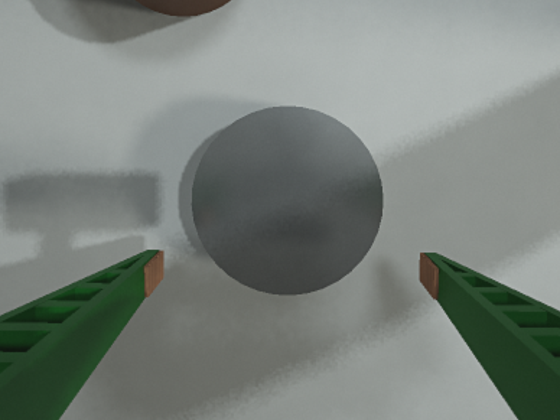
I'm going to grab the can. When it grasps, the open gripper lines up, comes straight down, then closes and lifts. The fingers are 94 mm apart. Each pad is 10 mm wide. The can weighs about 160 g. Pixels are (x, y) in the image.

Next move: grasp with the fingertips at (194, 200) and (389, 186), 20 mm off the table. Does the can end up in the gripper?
Yes
